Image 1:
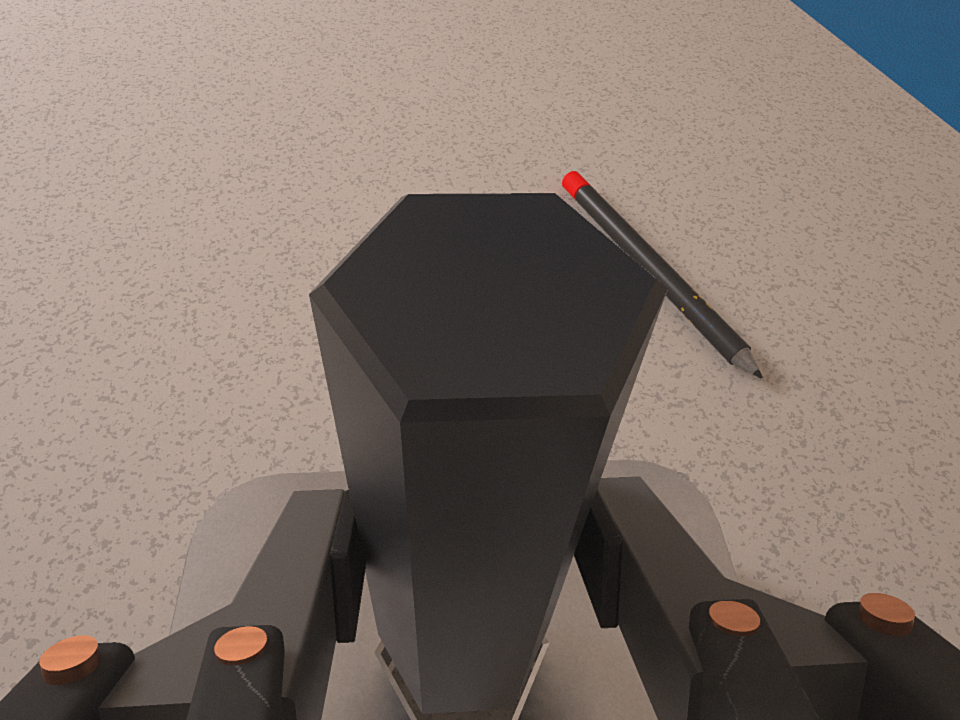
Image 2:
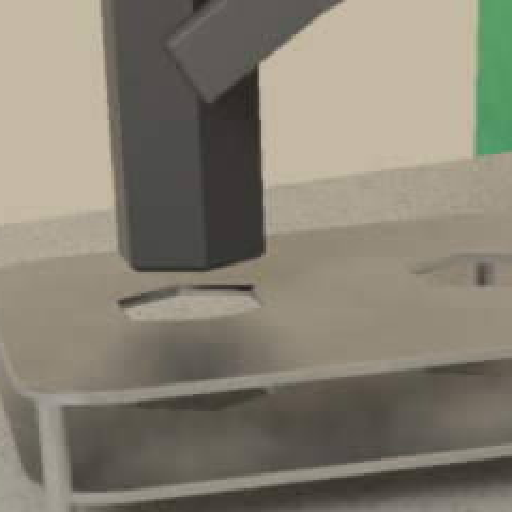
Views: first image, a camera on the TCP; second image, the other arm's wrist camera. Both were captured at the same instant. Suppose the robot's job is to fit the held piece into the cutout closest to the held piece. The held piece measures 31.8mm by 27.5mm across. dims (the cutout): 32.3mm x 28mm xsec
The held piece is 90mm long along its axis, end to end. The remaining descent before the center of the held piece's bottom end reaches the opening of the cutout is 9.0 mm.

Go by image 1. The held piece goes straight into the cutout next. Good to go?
Yes. It's lined up and straight, so push it straight in.
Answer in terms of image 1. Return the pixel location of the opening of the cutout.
[462, 647]
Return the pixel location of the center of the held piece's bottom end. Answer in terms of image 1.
[464, 632]
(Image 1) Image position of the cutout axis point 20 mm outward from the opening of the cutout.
[464, 610]
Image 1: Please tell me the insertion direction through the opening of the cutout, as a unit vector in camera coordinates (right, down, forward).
[-0.03, 0.65, 0.76]
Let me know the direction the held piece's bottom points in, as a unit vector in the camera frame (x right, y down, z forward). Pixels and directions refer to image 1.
[-0.04, 0.65, 0.76]
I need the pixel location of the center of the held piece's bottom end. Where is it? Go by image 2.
[191, 258]
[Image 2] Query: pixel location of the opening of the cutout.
[193, 302]
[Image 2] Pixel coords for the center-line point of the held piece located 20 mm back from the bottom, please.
[185, 157]
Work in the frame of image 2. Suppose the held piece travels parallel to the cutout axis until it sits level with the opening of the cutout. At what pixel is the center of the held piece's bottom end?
[193, 301]
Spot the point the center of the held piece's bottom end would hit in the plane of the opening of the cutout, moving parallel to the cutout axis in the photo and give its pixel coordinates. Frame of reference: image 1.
[463, 647]
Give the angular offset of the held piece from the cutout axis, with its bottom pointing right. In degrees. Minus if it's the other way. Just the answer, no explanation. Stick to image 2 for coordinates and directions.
0
